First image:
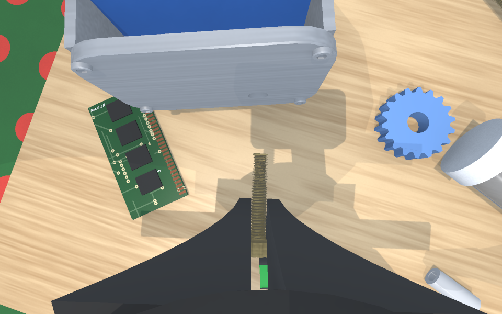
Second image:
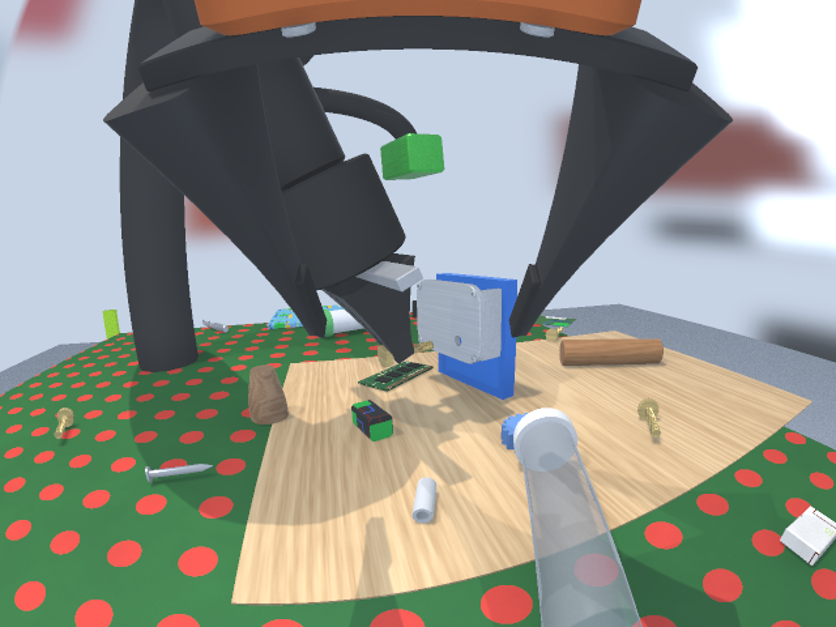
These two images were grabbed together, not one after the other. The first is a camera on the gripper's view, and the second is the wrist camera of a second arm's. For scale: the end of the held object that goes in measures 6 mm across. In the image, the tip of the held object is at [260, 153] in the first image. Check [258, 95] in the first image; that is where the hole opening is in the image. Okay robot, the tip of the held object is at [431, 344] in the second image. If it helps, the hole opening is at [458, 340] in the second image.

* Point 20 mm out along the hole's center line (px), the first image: [260, 147]
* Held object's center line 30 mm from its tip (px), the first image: [257, 235]
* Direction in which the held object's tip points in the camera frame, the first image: [0.03, -1.00, 0.04]
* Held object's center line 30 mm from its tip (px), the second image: [390, 354]
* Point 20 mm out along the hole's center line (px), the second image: [434, 345]
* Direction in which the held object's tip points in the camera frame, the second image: [0.88, -0.17, 0.45]
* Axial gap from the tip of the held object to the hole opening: 22 mm
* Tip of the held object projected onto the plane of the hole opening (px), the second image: [457, 339]
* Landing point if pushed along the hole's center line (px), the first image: [257, 94]
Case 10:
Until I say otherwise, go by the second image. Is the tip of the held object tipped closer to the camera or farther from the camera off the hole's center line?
Closer
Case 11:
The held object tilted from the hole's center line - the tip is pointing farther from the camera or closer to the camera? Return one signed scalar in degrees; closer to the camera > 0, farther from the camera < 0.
+5
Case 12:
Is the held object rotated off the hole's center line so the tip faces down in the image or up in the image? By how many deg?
Up, 1°
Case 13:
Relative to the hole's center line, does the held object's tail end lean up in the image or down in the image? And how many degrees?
Down, 1°
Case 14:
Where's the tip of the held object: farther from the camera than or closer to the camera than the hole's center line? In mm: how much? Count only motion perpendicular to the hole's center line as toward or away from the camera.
0 mm
